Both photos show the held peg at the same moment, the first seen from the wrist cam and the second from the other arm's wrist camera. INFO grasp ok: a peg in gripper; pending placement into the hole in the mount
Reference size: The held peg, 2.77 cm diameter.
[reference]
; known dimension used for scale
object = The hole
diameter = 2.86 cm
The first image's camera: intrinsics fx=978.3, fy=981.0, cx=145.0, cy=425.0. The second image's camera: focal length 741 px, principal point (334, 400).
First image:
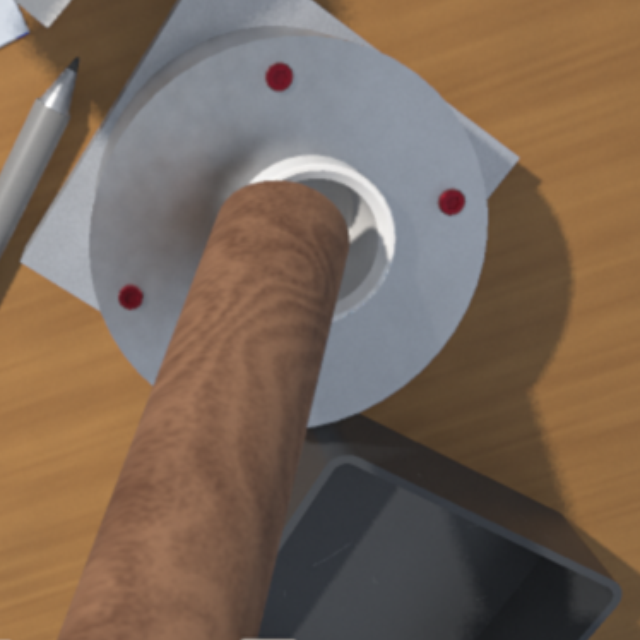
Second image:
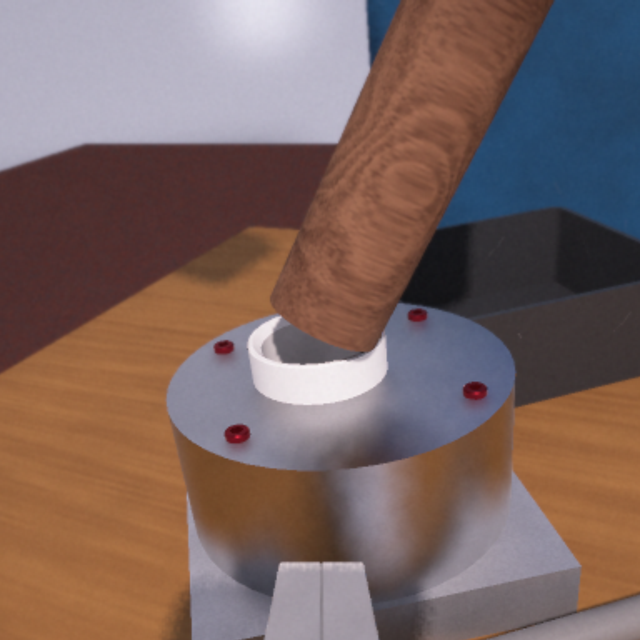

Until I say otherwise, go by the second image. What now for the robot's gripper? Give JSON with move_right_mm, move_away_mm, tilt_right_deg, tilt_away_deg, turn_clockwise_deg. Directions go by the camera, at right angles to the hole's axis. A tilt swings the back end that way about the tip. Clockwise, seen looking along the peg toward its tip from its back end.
{"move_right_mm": -2.2, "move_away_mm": 9.0, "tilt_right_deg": -30, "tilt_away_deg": -3, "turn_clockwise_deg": 0}
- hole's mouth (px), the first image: (313, 247)
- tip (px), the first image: (281, 237)
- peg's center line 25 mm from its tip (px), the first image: (256, 319)
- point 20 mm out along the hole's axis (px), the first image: (331, 274)
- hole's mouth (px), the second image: (315, 334)
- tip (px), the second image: (323, 321)
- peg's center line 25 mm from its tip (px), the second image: (369, 225)
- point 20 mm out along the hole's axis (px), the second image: (307, 259)
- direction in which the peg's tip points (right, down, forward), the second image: [-0.42, 0.82, 0.38]
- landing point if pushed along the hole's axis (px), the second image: (326, 349)
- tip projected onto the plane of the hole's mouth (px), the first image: (276, 228)
